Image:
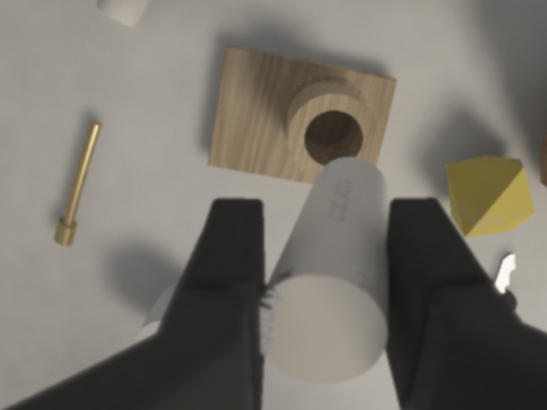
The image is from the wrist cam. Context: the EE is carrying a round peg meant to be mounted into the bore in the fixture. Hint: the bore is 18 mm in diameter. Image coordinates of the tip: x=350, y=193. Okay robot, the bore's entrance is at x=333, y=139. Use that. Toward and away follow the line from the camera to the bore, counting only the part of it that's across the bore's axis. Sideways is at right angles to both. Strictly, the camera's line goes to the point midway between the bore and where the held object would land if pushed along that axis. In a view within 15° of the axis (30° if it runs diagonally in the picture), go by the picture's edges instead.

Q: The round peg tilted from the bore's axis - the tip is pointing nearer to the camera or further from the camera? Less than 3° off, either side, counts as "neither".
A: Further

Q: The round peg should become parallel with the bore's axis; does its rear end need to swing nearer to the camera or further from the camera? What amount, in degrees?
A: Further, 5.6°

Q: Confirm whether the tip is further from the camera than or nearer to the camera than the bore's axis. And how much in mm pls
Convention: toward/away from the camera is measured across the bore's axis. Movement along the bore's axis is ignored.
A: Further, 1.6 mm

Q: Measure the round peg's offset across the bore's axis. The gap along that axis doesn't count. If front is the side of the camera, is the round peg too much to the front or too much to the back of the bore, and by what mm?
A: Too much to the back, 1.6 mm.

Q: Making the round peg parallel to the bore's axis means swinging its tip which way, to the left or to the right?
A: Left

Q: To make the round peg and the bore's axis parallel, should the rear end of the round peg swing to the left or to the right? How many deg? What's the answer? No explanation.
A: Right, 10.0°
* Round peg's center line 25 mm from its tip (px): x=340, y=240
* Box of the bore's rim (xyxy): [304, 110, 362, 167]
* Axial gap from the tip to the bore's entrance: 40.7 mm
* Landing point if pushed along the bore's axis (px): x=333, y=144
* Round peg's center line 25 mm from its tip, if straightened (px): x=368, y=244
